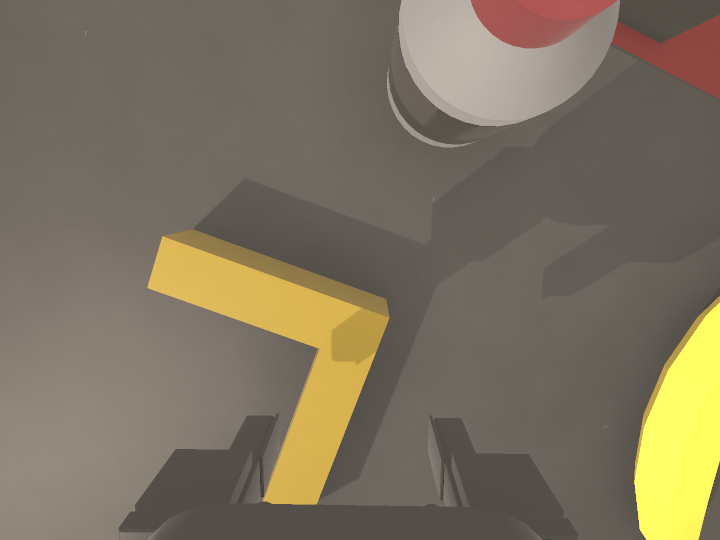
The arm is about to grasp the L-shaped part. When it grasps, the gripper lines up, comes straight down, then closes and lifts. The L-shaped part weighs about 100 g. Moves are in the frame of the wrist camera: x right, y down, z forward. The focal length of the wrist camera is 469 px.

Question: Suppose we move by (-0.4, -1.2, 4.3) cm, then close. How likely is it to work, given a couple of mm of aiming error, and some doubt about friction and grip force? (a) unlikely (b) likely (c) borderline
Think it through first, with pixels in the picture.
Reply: Open fingertips: (287, 366) and (403, 367)
Their height above the table: 1.5 cm
Way in: clear.
The fingers overlap it by 1.6 cm from their tips.
Width at the pads: 2.5 cm
Once gripped, the pads press on it head-on.
Weight: about 100 g
Center of mass: (294, 367), 1.8 cm horizontally from the middle of where it's gripped
The pads can hold that.
Answer: b
